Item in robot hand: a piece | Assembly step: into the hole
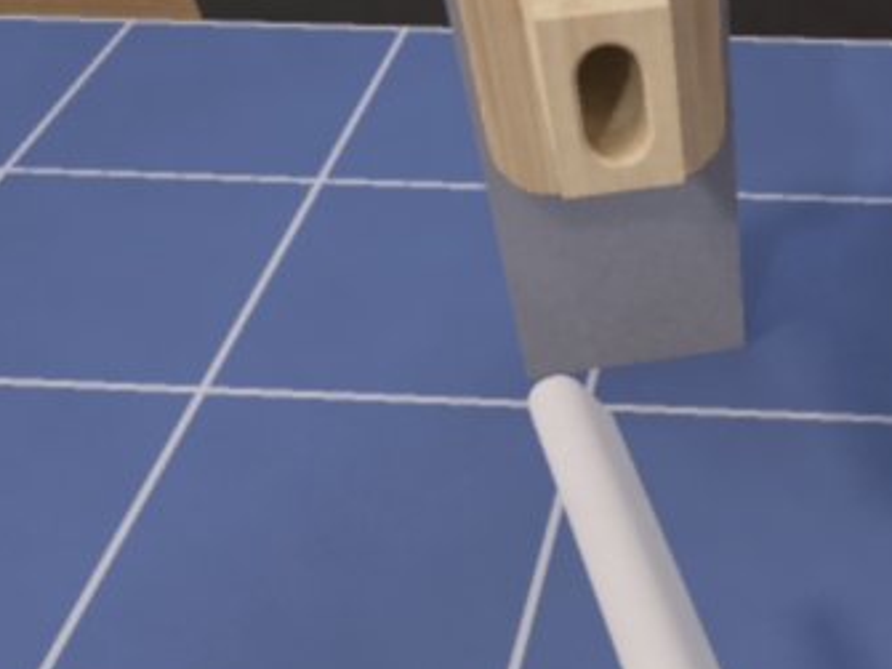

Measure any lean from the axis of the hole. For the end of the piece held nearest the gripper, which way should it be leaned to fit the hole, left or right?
left
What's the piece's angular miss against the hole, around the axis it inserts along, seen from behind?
30.4 degrees counterclockwise
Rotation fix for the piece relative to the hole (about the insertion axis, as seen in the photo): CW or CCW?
CW
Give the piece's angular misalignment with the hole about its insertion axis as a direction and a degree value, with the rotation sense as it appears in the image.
anticlockwise 30.4 deg
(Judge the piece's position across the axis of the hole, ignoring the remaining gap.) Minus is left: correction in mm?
9.6 mm
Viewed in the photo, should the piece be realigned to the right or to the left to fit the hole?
Right
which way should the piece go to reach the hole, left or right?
right
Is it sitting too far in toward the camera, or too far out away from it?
Too far out away from it
